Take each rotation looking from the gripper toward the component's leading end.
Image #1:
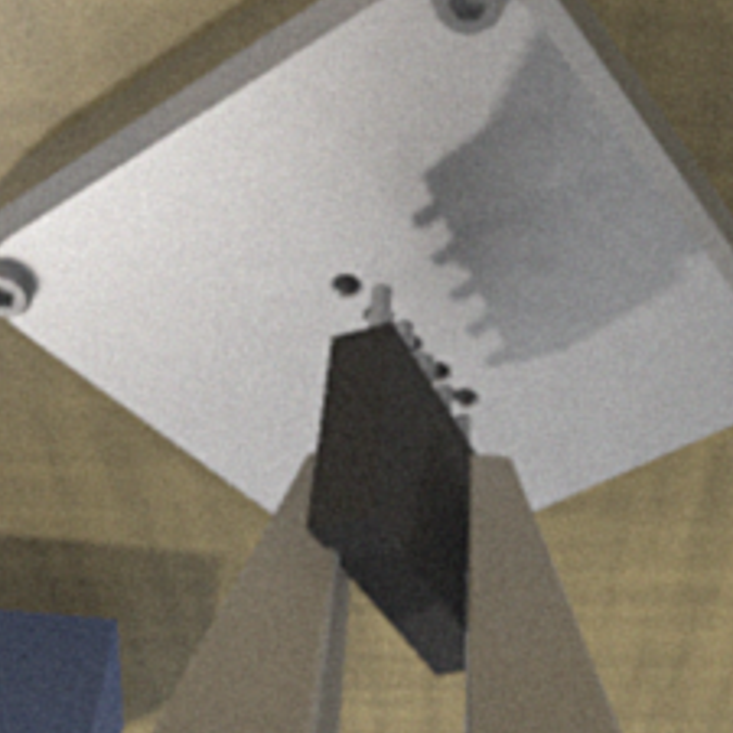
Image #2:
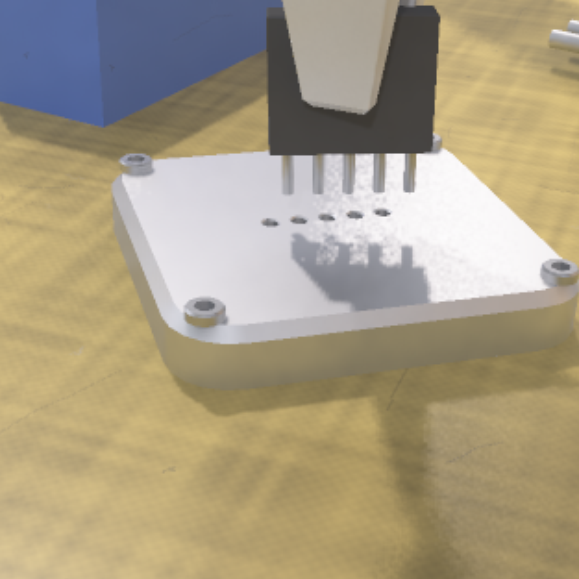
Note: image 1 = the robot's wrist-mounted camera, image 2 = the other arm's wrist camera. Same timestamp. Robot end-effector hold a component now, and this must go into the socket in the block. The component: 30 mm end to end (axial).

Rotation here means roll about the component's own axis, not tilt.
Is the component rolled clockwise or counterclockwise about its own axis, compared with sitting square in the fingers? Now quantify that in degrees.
23° counterclockwise
